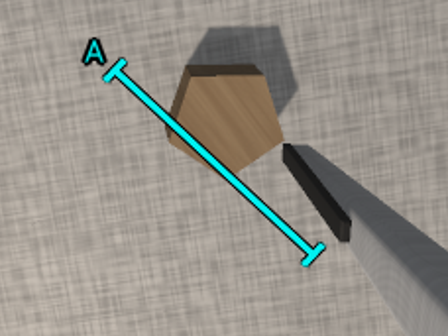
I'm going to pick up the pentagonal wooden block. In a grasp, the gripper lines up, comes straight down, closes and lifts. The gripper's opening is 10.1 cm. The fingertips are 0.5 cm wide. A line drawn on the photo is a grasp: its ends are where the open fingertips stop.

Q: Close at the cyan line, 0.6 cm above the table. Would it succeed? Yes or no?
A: No
